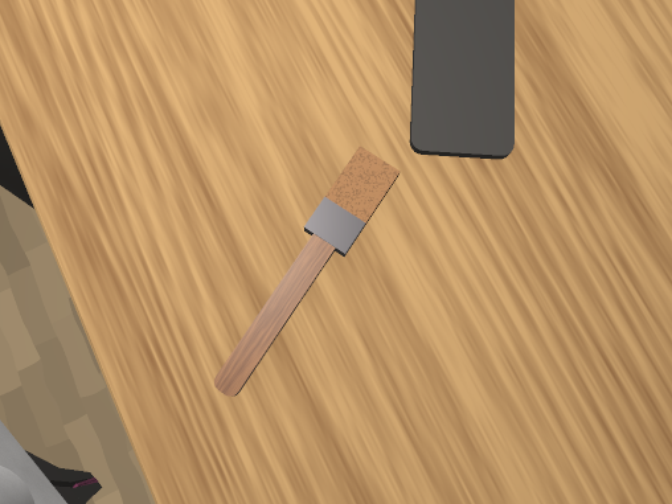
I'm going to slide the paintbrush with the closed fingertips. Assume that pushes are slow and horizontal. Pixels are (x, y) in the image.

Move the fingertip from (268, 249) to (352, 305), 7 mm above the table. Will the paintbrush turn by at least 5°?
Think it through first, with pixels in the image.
In the image, it goes mostly right.
The center of mass is at (315, 255).
The push's line passes below the center of mass.
Pushing right, below the center of mass, turns it counterclockwise.
Answer: Yes
